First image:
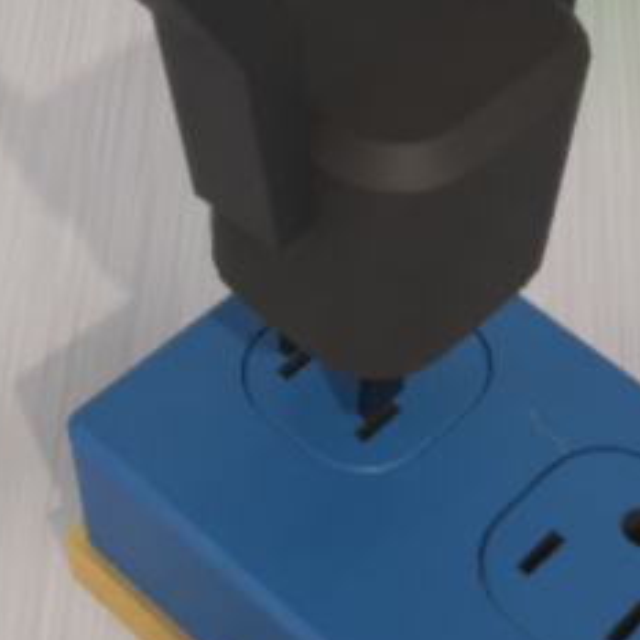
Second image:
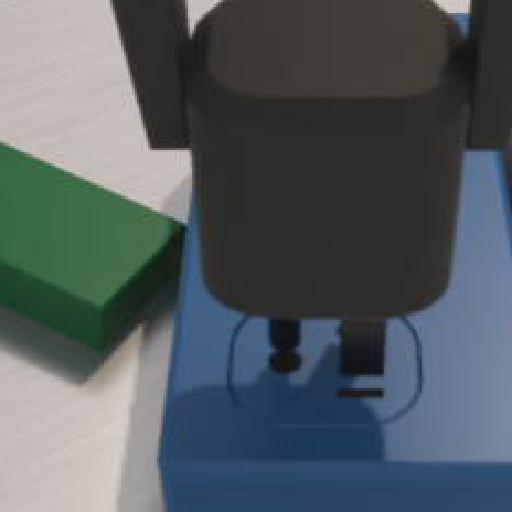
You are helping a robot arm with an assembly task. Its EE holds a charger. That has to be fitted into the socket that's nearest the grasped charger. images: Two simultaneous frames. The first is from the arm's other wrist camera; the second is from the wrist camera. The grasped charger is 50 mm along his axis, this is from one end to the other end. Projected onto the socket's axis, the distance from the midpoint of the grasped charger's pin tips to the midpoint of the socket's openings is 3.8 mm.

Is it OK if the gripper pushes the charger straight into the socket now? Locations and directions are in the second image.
Yes. It's lined up and straight, so slide it straight in.
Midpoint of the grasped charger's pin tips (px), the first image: (370, 348)
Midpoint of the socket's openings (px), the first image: (367, 366)
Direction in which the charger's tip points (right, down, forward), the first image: [-0.07, 0.57, 0.82]
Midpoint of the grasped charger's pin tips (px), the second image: (325, 342)
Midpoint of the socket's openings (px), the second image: (325, 361)
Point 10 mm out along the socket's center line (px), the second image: (325, 311)
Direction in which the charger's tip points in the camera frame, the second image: [-0.01, 0.70, 0.71]
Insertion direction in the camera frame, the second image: [-0.01, 0.70, 0.71]
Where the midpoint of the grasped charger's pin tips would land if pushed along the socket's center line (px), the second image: (325, 360)
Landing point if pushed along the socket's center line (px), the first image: (368, 366)
